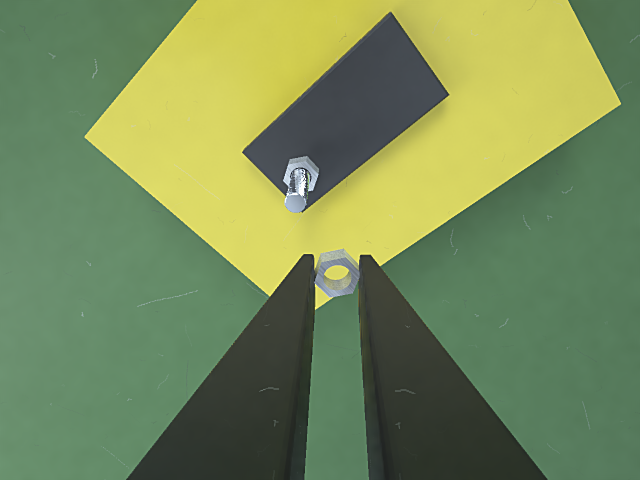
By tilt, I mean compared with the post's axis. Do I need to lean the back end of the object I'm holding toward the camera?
No.
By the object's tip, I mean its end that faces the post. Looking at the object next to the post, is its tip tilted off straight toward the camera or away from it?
Its tip is tilted off away from the camera.
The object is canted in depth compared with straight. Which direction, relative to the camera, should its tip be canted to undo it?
Toward the camera
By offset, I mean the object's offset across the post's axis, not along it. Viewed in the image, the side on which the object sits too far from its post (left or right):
Right
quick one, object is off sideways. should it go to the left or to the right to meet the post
to the left
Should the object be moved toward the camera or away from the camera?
toward the camera
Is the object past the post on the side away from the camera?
Yes
